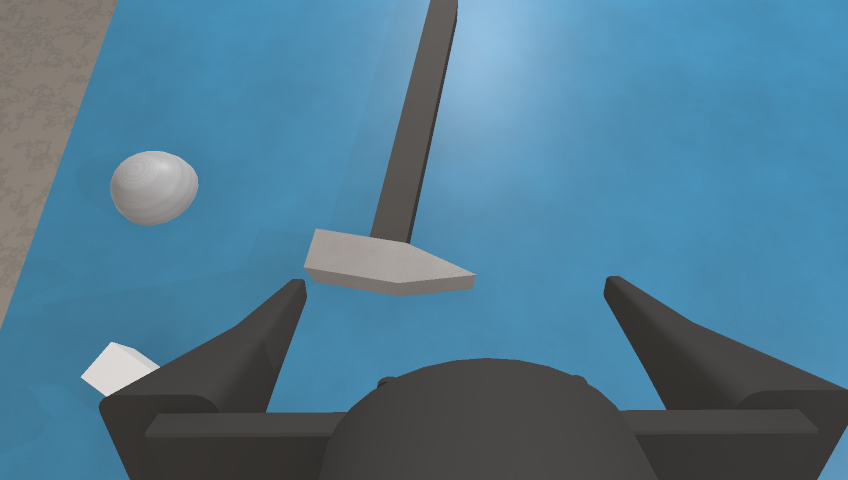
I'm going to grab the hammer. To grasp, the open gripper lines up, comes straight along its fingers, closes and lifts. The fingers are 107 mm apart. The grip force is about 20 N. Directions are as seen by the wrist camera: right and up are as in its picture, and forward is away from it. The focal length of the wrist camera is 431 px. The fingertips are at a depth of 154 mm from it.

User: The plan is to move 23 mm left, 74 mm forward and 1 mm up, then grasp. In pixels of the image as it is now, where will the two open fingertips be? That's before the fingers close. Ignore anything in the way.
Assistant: (300, 270) and (502, 268)

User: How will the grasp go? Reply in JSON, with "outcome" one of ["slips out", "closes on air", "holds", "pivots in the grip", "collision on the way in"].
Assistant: {"outcome": "holds"}

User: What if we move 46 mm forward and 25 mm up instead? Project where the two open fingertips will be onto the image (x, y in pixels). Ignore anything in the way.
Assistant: (332, 224) and (563, 222)

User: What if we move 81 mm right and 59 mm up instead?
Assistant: (531, 124) and (831, 121)
